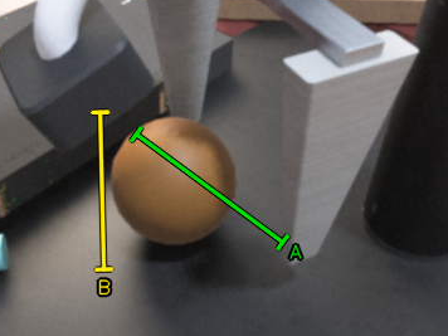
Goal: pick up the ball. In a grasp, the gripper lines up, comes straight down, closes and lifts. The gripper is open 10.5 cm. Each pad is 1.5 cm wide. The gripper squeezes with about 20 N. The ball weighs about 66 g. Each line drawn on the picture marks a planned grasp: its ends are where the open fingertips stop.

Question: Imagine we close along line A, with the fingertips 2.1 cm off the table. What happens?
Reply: It's held firmly, and lifts cleanly.
